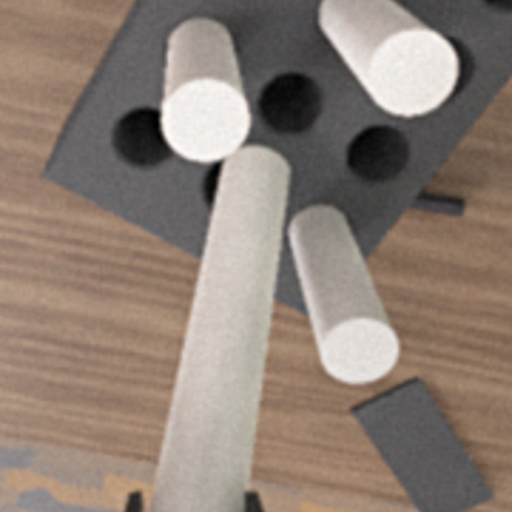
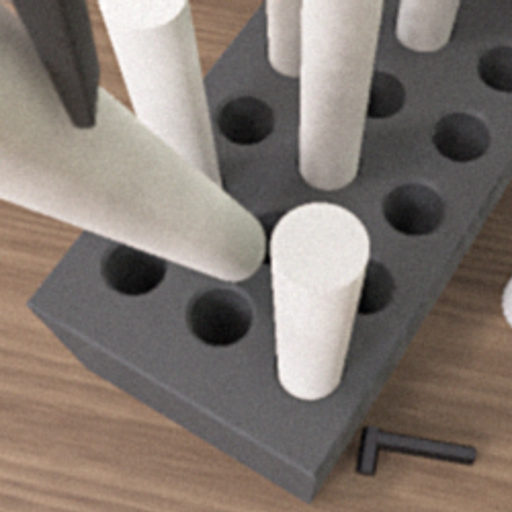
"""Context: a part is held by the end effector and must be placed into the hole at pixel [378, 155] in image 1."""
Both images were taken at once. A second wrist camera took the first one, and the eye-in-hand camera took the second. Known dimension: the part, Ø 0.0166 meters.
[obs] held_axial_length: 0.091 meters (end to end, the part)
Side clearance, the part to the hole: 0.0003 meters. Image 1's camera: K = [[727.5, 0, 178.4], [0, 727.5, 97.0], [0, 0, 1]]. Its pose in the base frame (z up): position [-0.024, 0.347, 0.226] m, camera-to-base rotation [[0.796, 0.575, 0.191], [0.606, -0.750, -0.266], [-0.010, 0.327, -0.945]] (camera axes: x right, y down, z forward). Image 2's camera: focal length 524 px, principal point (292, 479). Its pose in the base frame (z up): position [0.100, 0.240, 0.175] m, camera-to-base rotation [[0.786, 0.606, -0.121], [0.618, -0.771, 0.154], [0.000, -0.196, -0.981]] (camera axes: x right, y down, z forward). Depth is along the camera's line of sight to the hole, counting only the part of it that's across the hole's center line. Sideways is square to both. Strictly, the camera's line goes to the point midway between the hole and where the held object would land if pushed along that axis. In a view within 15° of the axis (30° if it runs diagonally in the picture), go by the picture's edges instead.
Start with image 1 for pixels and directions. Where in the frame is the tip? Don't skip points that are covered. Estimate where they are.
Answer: (257, 165)
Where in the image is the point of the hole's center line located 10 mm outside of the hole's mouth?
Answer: (388, 171)
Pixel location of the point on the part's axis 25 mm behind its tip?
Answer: (242, 247)
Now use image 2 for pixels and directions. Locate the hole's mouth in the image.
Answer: (364, 284)
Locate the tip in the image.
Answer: (234, 246)
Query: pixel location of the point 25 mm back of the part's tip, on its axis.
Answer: (197, 224)
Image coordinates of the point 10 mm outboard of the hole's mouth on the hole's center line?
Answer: (369, 262)
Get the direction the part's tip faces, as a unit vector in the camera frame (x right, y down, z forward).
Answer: [0.20, -0.24, 0.95]
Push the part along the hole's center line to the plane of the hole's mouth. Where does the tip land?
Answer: (239, 274)
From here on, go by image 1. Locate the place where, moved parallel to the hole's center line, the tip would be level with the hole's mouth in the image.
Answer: (252, 147)
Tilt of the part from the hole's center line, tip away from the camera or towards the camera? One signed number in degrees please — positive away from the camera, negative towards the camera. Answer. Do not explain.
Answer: -19
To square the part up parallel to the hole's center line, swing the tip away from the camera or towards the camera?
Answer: Away
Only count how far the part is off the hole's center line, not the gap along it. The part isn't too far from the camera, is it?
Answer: No, it isn't.
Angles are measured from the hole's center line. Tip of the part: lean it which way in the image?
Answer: Left
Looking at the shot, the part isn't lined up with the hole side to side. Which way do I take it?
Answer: Right
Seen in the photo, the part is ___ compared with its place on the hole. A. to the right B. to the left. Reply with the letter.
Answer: B
